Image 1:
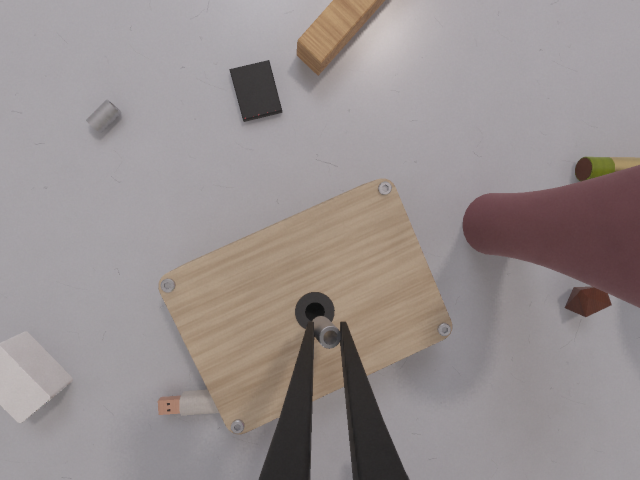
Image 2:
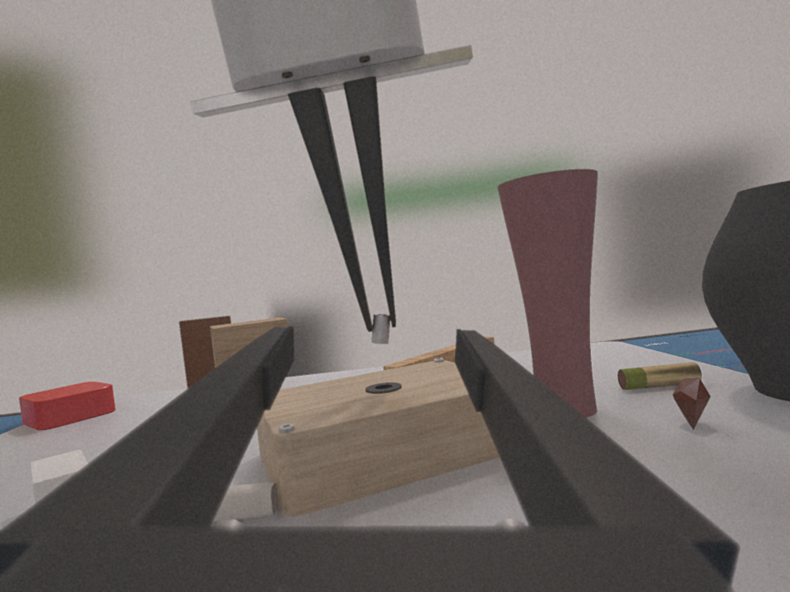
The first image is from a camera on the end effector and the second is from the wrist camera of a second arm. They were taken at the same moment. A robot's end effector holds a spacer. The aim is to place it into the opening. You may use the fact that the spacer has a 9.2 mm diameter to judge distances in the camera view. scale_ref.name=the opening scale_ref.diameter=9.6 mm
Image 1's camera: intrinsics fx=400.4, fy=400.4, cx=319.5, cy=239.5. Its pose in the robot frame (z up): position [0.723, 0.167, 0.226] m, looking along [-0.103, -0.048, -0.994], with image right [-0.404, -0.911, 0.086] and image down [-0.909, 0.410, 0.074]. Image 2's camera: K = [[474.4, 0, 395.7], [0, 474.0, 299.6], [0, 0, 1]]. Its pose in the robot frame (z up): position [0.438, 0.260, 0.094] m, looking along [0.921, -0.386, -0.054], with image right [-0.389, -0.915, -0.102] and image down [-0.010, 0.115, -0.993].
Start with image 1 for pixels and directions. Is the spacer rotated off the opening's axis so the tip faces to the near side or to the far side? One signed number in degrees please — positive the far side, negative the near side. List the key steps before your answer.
Tip at [320, 326]
10 mm back along its center line: [326, 333]
If it were straight, that would be at [322, 333]
The difference has a component of 1.3 px to the far side
At about 2.41 px/mm, that's 1.3 / 2.41 = 0.5 mm
Its rear end leans asin(0.5 / 10) = 3° that way, so its tip points to the near side
So: -3

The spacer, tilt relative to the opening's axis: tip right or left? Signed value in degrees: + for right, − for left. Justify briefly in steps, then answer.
Tip at [320, 326]
10 mm back along its center line: [326, 333]
If it were straight, that would be at [322, 333]
The difference has a component of 4.1 px right
At about 2.48 px/mm, that's 4.1 / 2.48 = 1.7 mm
Its rear end leans asin(1.7 / 10) = 10° that way, so its tip points left
So: -10
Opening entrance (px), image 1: [314, 312]
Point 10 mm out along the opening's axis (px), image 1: [316, 317]
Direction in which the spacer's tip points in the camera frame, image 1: [-0.26, -0.08, 0.96]
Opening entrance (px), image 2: [383, 386]
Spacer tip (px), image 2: [380, 342]
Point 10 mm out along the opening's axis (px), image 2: [381, 368]
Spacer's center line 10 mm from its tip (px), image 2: [381, 324]
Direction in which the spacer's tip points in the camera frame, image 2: [-0.07, 1.00, 0.06]
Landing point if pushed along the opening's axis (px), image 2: [384, 386]
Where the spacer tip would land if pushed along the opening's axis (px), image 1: [316, 312]

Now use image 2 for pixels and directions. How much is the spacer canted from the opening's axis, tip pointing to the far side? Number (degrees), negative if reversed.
1
